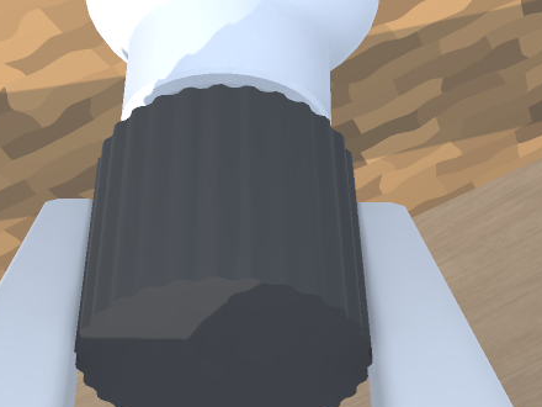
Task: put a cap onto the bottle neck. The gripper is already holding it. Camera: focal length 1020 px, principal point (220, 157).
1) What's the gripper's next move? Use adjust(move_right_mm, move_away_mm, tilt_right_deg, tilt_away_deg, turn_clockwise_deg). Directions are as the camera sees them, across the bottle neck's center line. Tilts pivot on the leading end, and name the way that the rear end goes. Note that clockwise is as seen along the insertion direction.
adjust(-0.2, 4.6, -1, 9, 0)
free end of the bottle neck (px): (225, 135)
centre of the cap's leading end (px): (225, 176)
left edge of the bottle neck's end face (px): (125, 131)
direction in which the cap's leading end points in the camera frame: [0.01, -0.74, 0.67]
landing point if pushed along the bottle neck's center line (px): (227, 118)
